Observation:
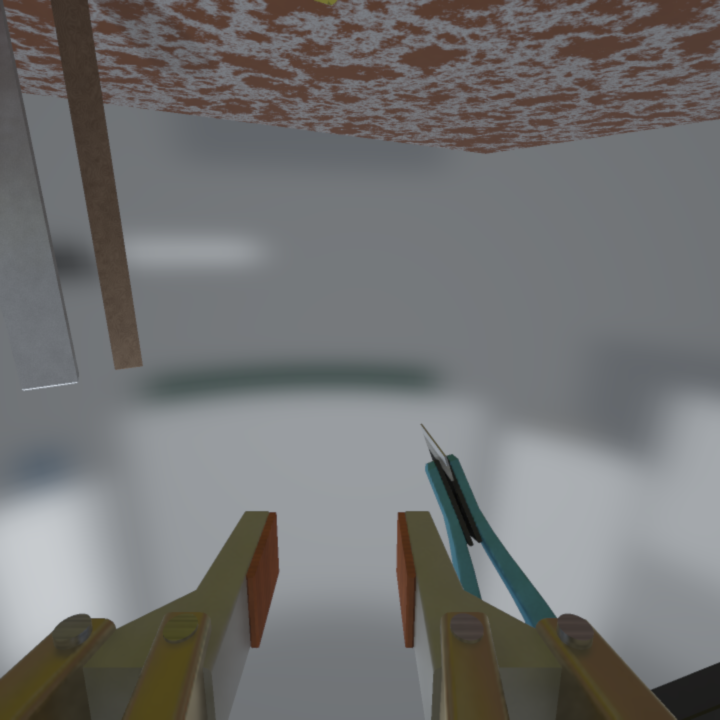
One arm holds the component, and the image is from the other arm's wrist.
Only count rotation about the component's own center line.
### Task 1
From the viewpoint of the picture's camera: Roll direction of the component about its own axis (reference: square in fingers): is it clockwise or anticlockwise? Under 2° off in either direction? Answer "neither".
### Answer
anticlockwise
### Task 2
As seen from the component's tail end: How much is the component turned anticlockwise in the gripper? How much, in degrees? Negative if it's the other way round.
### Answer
-4
